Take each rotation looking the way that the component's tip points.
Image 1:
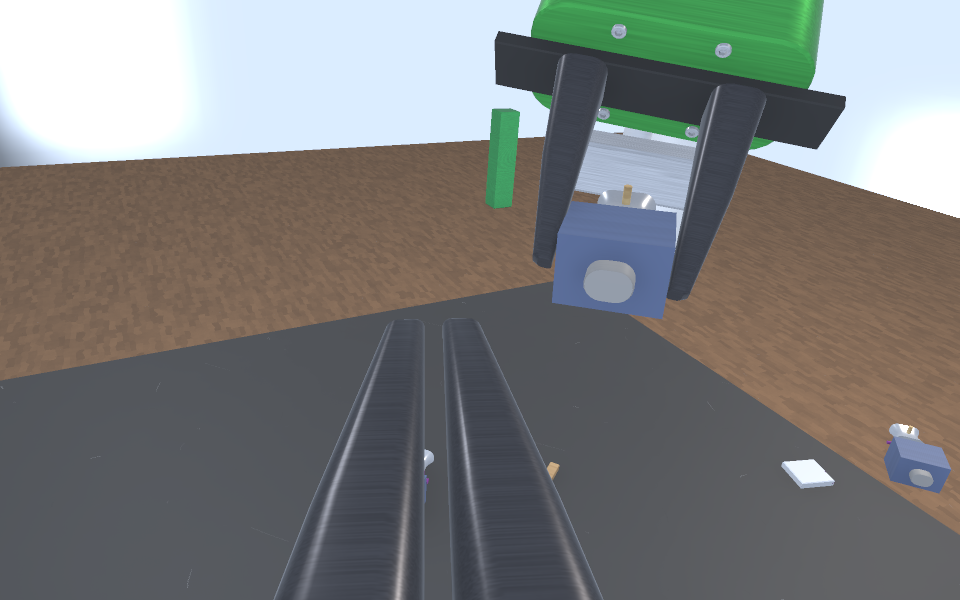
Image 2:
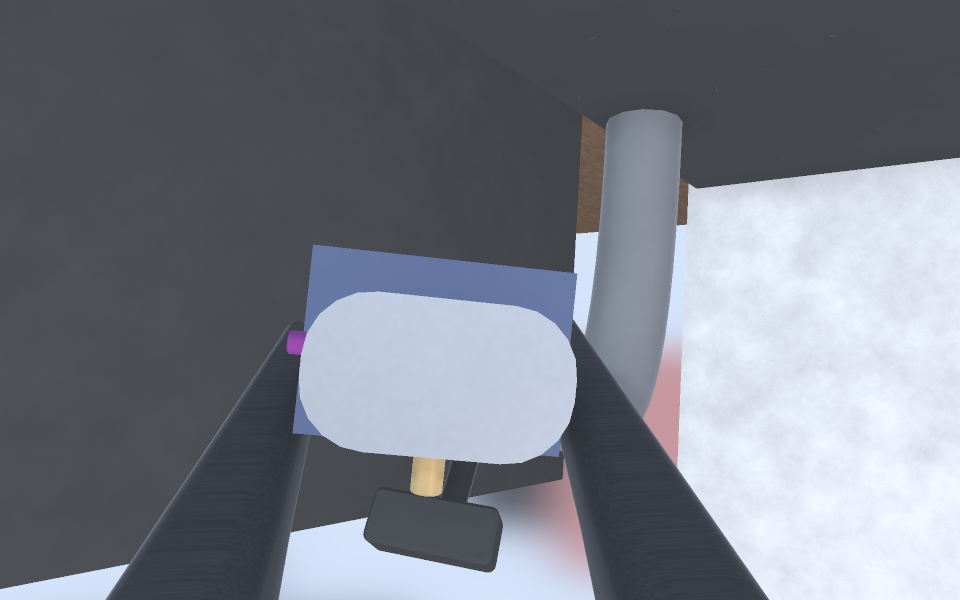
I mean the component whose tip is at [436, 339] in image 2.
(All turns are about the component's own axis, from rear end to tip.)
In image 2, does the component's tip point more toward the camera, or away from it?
away
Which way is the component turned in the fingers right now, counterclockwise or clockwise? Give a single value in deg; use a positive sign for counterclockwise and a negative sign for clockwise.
-7
